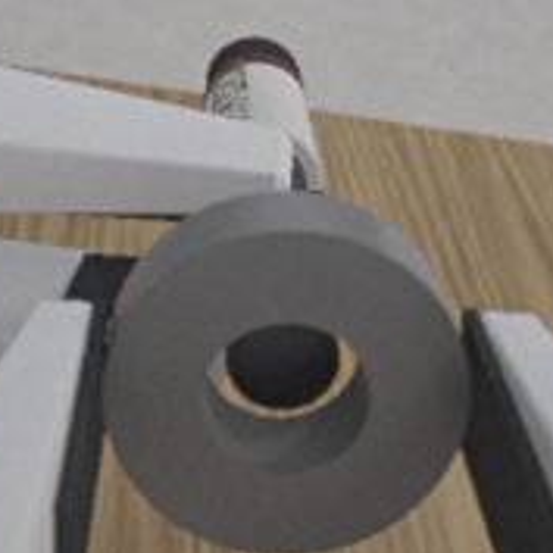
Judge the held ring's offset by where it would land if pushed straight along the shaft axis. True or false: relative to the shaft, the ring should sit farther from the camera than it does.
True
